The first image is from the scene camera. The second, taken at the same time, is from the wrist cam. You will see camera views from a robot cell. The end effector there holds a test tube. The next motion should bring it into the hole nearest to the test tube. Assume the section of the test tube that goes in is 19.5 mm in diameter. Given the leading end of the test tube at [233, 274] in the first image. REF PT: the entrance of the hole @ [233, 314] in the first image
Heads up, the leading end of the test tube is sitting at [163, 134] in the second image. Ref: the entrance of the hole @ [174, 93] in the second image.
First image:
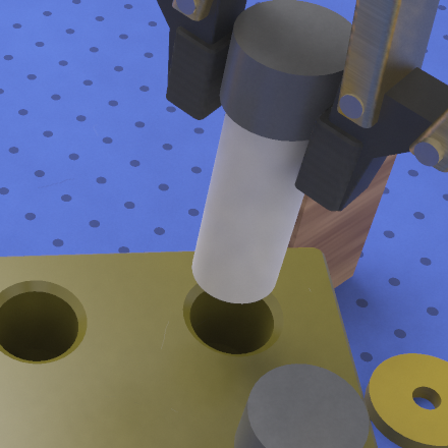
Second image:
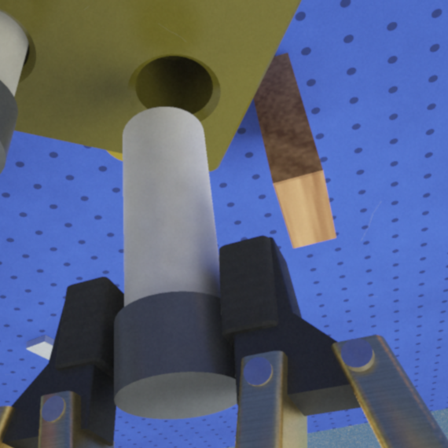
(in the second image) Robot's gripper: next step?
Swing the test tube's tail end 4° left and 2° toward the camera, pivoting on its tip. Shift the test tube 2.4 mm right and 5.1 mm away from the camera. Then slide it straight in.
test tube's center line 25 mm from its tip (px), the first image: [254, 195]
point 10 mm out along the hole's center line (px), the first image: [240, 290]
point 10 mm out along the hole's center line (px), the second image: [173, 118]
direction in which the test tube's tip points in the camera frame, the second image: [-0.07, -0.81, 0.58]
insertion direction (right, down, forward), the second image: [0.00, -0.79, 0.62]
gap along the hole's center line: 21.5 mm
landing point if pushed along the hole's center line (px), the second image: [165, 77]
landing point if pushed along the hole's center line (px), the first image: [218, 326]
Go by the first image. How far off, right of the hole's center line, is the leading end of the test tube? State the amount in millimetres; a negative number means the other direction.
-2.6
